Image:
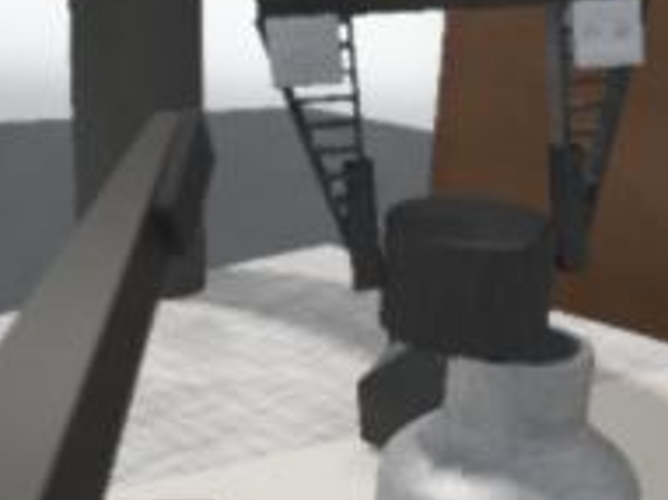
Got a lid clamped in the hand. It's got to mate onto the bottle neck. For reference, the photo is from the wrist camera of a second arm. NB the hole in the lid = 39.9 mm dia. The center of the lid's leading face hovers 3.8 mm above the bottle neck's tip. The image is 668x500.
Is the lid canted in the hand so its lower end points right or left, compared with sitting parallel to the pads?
Left

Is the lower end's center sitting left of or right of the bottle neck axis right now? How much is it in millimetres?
Left, 16 mm

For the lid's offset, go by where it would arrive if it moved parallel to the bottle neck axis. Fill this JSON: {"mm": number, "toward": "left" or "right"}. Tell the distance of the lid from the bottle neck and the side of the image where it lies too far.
{"mm": 16, "toward": "left"}

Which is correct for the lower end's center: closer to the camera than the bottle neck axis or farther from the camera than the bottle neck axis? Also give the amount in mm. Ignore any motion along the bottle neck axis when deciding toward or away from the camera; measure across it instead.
Hard to tell from this view: somewhere between 8 mm closer and 5 mm farther. I'd look again from closer, or from another side.

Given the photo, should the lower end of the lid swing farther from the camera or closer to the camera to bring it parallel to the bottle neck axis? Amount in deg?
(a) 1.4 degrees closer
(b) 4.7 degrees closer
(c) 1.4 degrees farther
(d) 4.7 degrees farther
b

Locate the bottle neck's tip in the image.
(523, 341)

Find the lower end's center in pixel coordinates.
(463, 322)

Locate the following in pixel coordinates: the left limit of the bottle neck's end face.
(454, 334)

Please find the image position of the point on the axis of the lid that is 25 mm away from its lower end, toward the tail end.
(471, 233)

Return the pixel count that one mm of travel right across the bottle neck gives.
3.7

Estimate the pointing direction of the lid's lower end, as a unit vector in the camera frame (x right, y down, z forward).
[-0.09, 0.96, 0.25]

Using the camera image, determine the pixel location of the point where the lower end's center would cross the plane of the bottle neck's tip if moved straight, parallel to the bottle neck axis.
(462, 336)
